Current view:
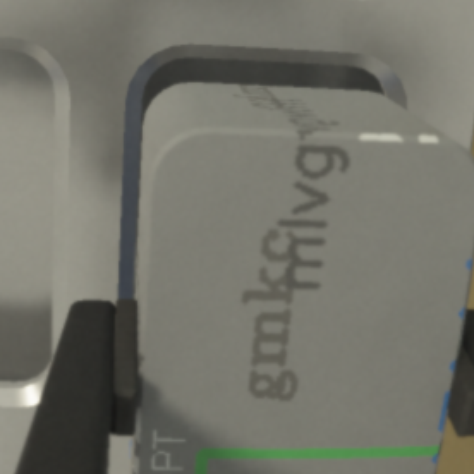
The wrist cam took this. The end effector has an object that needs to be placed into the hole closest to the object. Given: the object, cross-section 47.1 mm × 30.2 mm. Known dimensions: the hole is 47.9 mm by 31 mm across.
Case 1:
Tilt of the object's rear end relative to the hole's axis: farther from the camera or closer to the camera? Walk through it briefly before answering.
If it were straight, the object would be seen about 28° from end-on
It's seen about 23° from end-on
Its rear end leans 28 - 23 = 5° closer to the camera, so its leading end points farther from the camera
=> closer
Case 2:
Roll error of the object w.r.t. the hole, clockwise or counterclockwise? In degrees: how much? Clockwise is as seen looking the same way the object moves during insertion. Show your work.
Across its leading end, its midline runs from (139,280) to (383,286)
Matched to the hole, that would run from (139,280) to (383,286)
So it's rolled about 0°
=> 0°
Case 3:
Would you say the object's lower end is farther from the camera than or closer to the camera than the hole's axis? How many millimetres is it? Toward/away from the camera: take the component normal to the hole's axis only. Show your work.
Leading end at (264,284), hole at (256,247)
Gap along the axis ≈ 10.6 mm
Pushed straight in, it lands at (254,247)
Its miss has a component of 0.8 px closer to the camera
Scale that way ≈ 7.06 px/mm
Offset = 0.8 / 7.06 = 0.1 mm
=> closer, 0.1 mm
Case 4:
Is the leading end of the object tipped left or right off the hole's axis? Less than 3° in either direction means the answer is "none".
none
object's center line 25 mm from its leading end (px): (300,380)
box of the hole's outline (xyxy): [128, 58, 397, 404]
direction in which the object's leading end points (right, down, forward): [-0.01, -0.22, 0.98]
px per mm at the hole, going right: 7.8
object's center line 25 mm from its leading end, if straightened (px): (296,402)
